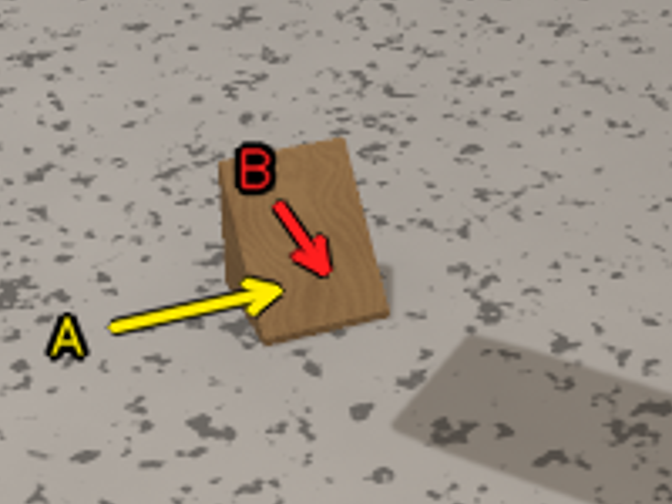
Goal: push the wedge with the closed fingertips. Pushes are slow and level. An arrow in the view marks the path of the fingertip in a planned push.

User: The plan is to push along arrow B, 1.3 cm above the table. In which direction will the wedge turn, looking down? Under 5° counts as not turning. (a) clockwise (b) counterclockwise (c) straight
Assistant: a
